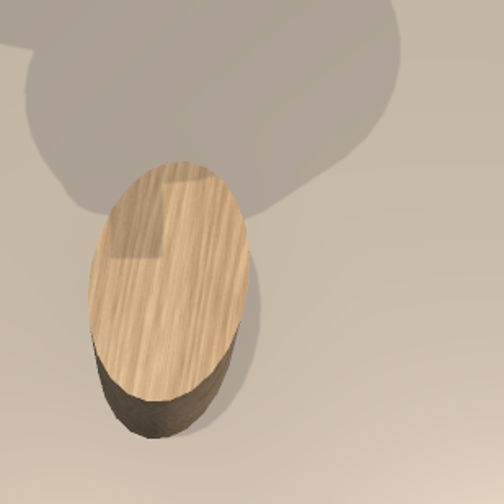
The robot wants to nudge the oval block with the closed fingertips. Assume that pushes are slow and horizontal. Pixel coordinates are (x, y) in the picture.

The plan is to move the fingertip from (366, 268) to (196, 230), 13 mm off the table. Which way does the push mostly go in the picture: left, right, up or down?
left

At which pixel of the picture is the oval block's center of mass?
(168, 304)

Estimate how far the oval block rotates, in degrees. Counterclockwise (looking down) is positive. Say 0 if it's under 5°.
32
